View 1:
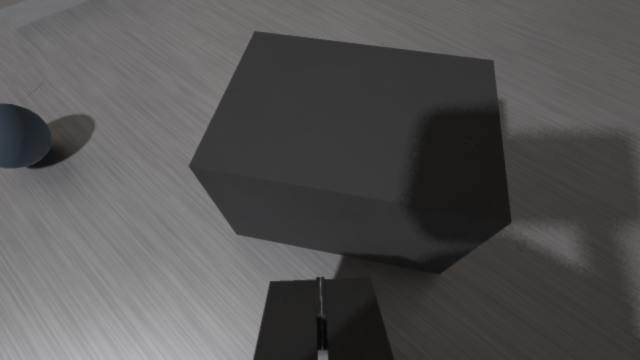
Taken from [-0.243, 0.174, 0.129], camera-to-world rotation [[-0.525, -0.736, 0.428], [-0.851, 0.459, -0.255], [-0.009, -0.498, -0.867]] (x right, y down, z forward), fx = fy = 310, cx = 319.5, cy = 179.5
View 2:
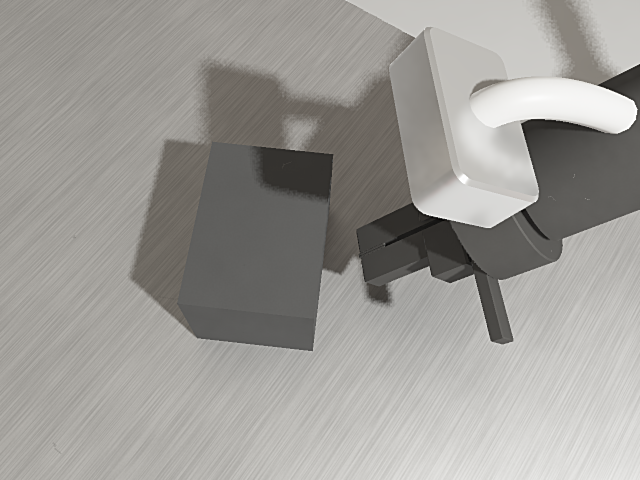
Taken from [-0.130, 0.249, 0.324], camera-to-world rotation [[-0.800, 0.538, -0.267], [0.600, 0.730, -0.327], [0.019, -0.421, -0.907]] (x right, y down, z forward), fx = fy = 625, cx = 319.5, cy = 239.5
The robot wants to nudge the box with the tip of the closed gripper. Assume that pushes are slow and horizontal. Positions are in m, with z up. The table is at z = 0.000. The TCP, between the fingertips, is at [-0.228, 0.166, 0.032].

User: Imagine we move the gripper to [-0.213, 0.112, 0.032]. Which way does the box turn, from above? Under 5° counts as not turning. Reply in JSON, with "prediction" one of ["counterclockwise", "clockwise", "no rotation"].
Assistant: {"prediction": "counterclockwise"}

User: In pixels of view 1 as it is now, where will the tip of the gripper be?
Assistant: [424, 173]

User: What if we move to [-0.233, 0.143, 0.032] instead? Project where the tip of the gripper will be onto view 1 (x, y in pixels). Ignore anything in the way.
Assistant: [392, 265]

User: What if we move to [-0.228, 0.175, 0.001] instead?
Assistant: [300, 321]
